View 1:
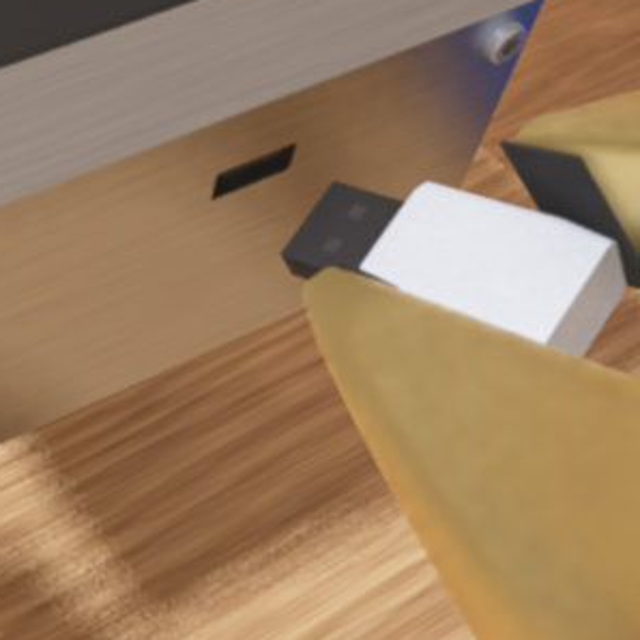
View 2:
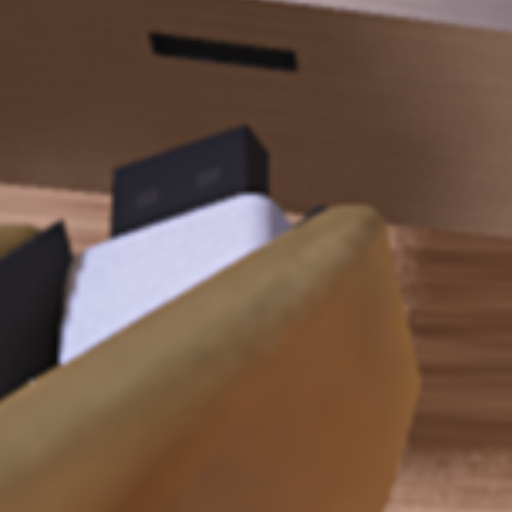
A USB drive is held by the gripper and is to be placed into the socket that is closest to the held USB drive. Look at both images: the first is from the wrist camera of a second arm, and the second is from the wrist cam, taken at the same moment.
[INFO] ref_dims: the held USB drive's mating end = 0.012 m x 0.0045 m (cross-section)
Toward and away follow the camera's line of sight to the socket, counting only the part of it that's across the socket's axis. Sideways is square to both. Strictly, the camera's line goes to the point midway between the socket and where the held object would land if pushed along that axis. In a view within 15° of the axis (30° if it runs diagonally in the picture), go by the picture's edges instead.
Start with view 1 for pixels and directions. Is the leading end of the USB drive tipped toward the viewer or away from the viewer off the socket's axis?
Away
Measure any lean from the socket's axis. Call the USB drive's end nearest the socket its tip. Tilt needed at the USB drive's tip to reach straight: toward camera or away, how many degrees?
Toward, 11.3°
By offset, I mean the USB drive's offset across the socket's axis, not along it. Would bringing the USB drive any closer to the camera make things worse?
Yes
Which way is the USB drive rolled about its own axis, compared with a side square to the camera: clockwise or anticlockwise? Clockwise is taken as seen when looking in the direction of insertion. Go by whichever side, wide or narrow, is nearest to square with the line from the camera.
Clockwise
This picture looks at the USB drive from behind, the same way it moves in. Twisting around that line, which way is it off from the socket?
Counterclockwise.
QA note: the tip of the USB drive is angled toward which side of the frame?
Left
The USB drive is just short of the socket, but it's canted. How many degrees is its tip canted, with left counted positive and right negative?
+24.1°
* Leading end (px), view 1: [311, 227]
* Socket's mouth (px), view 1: [253, 171]
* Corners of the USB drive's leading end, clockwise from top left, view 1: [332, 179], [343, 201], [290, 275], [278, 253]
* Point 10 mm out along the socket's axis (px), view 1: [301, 223]
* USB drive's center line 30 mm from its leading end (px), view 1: [541, 303]
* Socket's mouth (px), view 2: [224, 52]
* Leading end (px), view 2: [192, 160]
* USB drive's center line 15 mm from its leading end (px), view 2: [189, 279]
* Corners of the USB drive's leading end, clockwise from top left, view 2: [111, 167], [246, 121], [270, 153], [137, 198]
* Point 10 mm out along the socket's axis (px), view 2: [199, 148]
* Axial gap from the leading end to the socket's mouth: 12 mm
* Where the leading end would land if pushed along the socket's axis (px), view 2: [222, 47]
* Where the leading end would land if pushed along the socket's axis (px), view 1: [255, 165]
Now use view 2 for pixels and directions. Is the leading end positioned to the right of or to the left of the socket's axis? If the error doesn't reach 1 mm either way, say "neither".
neither
